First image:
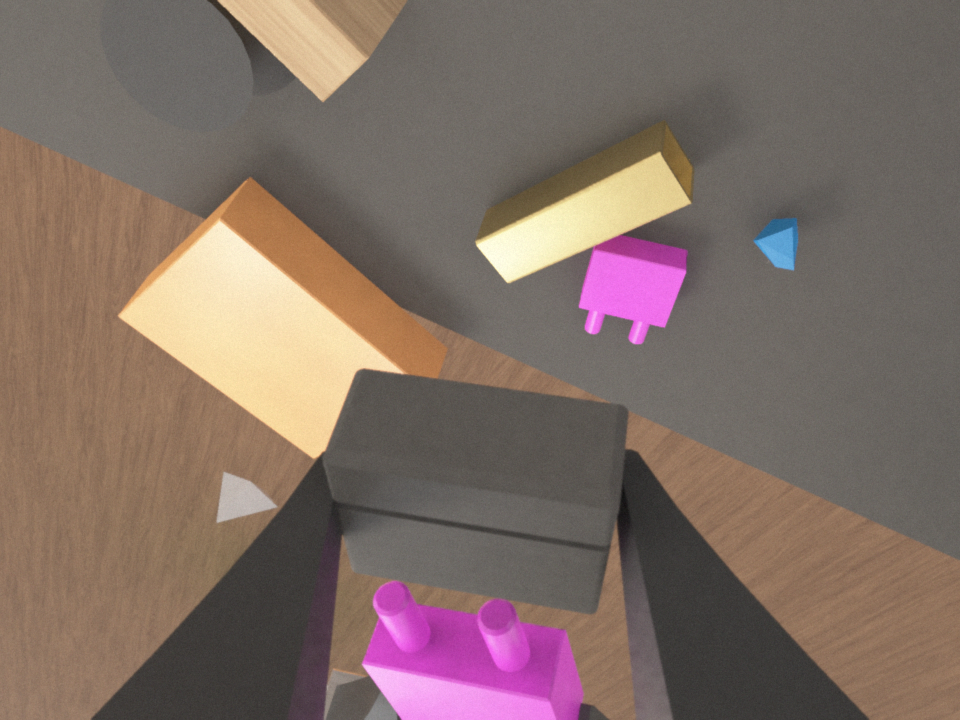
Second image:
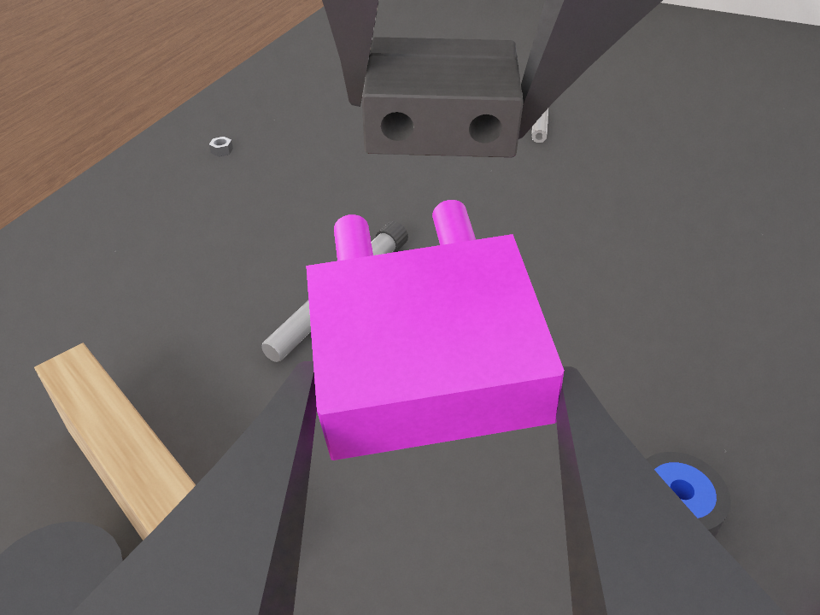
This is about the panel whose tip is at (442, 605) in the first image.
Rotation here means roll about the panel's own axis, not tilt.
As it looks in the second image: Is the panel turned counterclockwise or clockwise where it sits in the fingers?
counterclockwise
